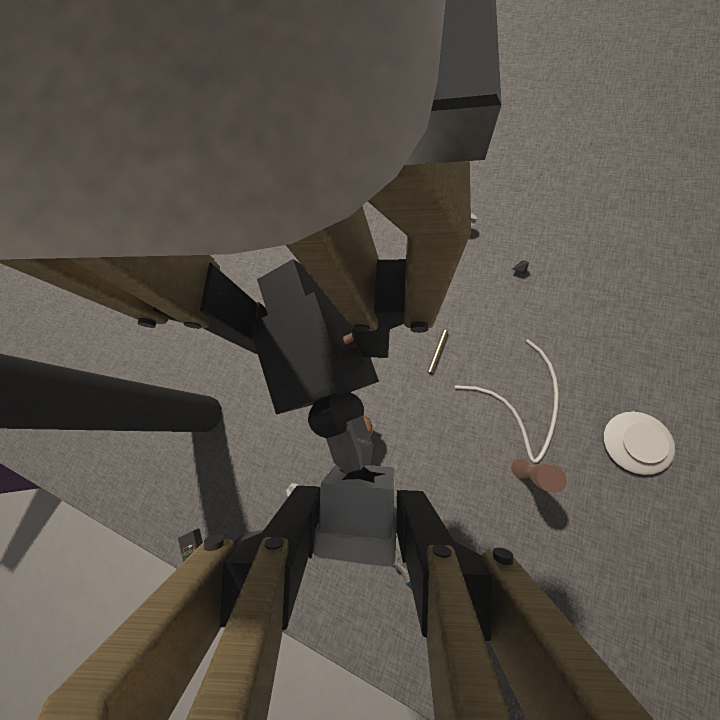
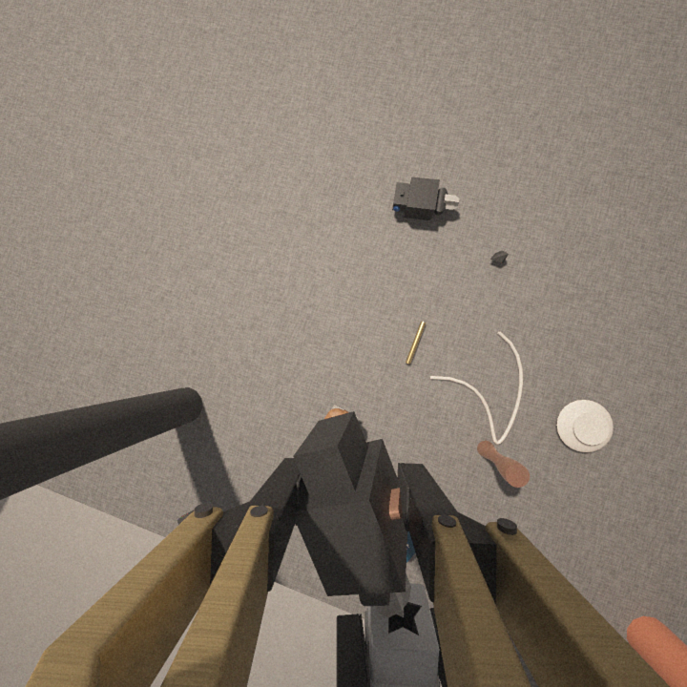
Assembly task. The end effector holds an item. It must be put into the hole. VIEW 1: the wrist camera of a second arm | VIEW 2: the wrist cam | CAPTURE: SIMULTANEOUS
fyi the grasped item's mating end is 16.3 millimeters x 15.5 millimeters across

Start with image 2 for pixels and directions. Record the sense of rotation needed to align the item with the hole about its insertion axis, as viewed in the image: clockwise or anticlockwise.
anticlockwise

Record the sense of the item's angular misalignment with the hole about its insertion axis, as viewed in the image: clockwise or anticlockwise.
clockwise

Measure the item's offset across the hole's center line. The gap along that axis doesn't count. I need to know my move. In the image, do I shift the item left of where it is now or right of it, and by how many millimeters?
Right of it, 1.8 mm

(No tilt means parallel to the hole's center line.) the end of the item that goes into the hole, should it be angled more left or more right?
left

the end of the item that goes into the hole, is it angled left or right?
right
